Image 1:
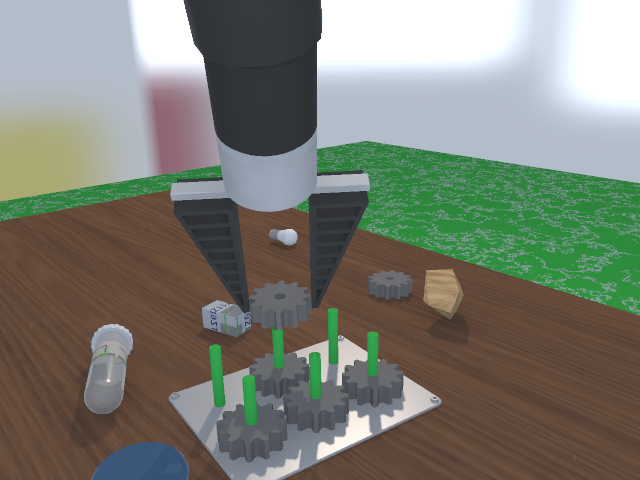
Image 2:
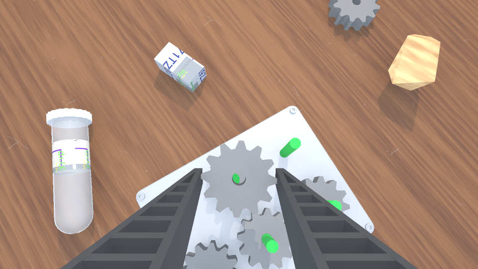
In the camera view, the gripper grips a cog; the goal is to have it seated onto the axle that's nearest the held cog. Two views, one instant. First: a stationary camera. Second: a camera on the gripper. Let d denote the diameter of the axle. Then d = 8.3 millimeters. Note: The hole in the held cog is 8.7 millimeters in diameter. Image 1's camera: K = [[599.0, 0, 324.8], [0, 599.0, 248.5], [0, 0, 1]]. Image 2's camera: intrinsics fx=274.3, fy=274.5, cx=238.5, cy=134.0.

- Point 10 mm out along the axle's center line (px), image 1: x=276, y=316
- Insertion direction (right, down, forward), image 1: [0.02, 0.94, 0.33]
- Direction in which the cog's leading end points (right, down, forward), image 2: [0.00, 0.09, 1.00]
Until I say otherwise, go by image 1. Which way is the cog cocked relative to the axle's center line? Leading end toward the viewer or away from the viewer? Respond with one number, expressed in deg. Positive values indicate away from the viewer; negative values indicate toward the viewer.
+8
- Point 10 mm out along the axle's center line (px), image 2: x=233, y=178
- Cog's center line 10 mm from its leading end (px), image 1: x=280, y=301
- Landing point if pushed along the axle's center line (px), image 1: x=281, y=327
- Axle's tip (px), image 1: x=277, y=327
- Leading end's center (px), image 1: x=281, y=312
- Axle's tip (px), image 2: x=233, y=179
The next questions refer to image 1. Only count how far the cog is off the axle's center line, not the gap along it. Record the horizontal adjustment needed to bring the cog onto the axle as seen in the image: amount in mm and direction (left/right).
3.5 mm left
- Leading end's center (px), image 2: x=239, y=177
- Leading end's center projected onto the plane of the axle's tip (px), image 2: x=238, y=178
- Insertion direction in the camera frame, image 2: [-0.01, 0.22, 0.98]
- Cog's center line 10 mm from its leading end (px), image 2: x=239, y=178
